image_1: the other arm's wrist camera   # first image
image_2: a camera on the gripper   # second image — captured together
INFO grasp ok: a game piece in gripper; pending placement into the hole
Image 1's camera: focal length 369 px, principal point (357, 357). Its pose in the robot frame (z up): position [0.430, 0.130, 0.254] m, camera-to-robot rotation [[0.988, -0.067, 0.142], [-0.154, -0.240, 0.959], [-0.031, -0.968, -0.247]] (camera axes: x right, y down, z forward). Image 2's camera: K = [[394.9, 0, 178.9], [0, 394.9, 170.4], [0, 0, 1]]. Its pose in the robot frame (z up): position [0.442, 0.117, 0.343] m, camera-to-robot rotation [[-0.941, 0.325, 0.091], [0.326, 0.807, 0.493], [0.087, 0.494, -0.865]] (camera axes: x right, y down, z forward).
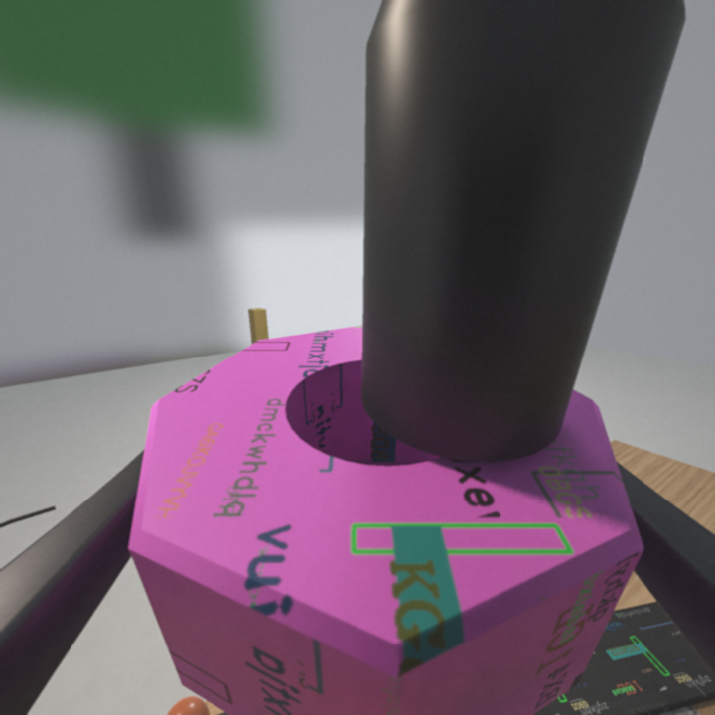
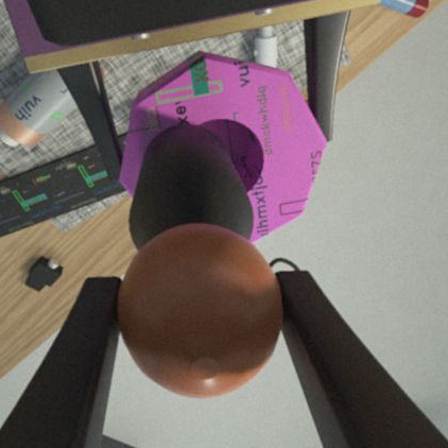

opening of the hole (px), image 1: (380, 400)
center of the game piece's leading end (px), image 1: (455, 399)
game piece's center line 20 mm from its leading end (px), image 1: (476, 259)
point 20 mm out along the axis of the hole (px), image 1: (385, 264)
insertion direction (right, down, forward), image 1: [0.00, 0.90, 0.43]
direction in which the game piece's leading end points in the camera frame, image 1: [-0.01, 0.90, 0.44]
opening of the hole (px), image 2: (219, 162)
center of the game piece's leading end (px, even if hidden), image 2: (185, 166)
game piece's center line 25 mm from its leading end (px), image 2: (188, 196)
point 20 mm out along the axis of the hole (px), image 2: (228, 185)
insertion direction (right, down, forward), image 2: [-0.02, -0.33, 0.94]
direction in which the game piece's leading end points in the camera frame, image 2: [-0.01, -0.32, 0.95]
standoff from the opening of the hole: 0.8 mm
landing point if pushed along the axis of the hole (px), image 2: (185, 165)
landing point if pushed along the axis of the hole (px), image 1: (455, 404)
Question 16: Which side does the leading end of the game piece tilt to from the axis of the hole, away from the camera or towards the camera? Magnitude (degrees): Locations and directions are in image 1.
0 degrees
